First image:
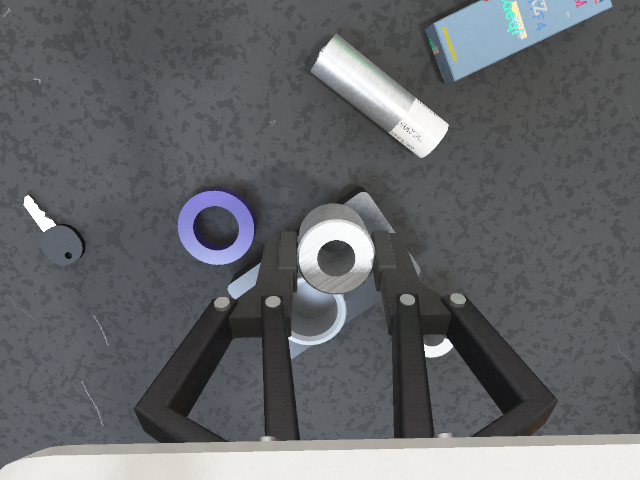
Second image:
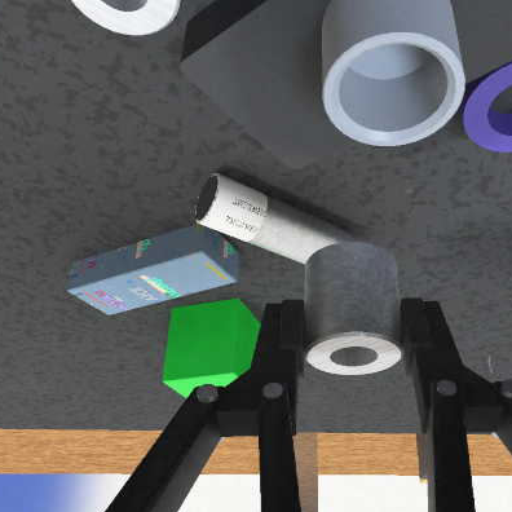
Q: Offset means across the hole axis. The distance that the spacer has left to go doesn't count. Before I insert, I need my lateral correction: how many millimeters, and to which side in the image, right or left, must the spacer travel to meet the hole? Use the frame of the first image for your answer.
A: 11.7 mm, left

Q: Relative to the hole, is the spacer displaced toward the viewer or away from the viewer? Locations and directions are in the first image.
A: Toward the viewer

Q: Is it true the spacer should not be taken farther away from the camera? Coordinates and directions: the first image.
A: No
